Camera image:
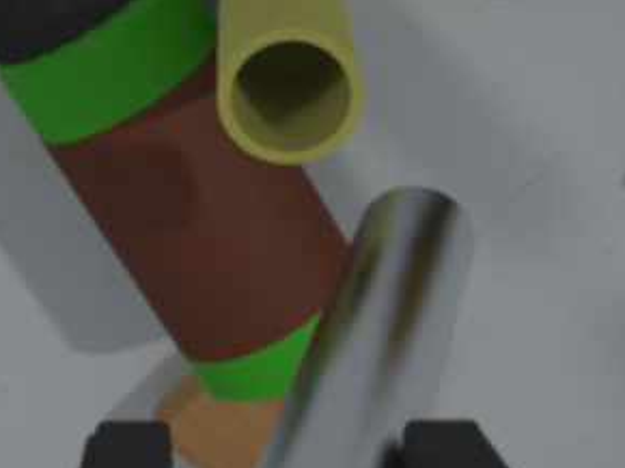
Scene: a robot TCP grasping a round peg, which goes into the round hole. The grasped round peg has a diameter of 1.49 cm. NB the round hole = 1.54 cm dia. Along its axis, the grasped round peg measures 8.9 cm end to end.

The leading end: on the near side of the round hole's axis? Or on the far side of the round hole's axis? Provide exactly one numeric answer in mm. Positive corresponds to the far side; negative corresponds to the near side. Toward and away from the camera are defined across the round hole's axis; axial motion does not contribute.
19.4
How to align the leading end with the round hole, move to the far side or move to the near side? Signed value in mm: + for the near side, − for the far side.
19.4
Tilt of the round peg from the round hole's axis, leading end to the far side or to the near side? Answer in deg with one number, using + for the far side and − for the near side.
4
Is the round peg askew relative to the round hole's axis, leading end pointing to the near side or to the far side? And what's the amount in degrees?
far side, 4°
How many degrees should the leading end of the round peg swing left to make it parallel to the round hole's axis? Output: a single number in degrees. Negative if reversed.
14
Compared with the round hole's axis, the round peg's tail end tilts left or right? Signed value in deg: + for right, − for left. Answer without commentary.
-14
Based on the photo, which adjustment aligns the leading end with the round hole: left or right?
left
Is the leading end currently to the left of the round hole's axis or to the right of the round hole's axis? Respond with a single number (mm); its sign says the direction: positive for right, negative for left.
12.7
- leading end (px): (416, 239)
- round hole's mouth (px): (290, 97)
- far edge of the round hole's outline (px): (300, 151)
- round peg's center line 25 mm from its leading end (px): (383, 334)
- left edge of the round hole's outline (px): (231, 107)
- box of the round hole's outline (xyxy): [230, 40, 351, 152]
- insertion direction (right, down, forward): [0.07, -0.46, 0.88]
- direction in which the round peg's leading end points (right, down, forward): [0.32, -0.43, 0.85]
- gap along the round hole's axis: 7.1 mm
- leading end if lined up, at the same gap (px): (292, 119)
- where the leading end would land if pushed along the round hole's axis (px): (410, 214)
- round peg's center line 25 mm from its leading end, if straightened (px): (439, 342)
